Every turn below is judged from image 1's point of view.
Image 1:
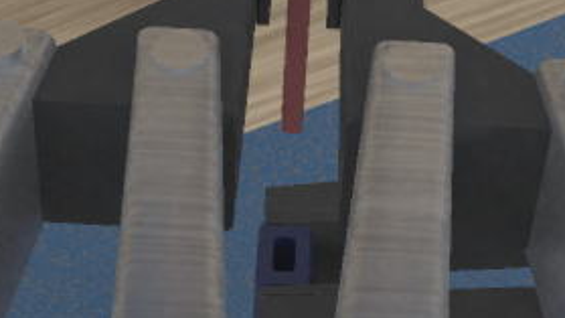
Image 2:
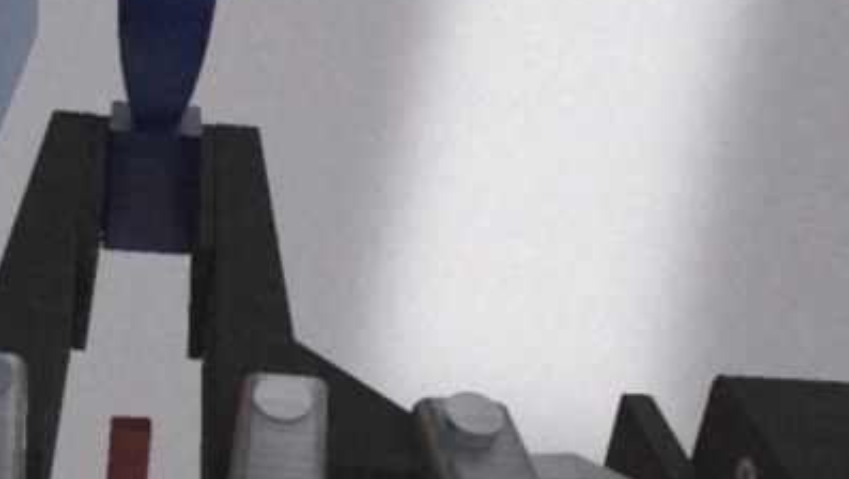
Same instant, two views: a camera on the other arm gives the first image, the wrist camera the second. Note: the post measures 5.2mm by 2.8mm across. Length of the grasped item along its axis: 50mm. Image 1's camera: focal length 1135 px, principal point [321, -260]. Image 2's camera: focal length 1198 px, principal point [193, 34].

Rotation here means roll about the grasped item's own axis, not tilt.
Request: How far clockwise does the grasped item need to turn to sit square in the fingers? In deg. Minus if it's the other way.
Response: -1.5

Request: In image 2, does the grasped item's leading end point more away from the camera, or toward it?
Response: Away
